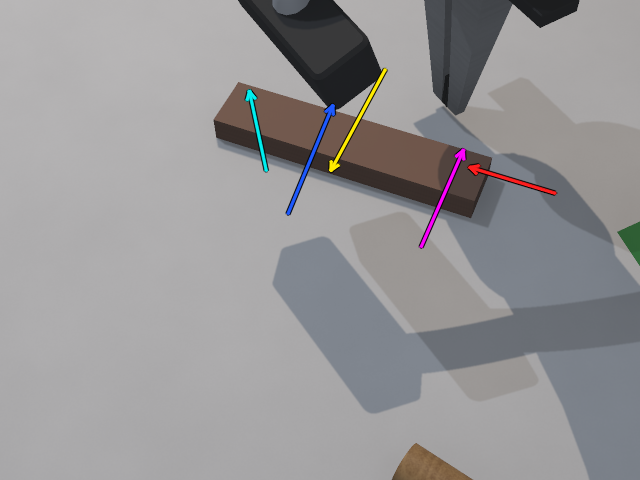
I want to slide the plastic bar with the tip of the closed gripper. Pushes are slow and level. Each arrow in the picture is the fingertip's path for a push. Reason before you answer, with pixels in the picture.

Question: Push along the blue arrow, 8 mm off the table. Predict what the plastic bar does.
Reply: Center of mass: [350, 147]
Path: [288, 213] to [332, 105]
Looking along the push, its line passes 15 mm left of the center of mass.
Pushing on the left turns it clockwise.
Answer: It slides, and turns clockwise by about 35° (seen from above).
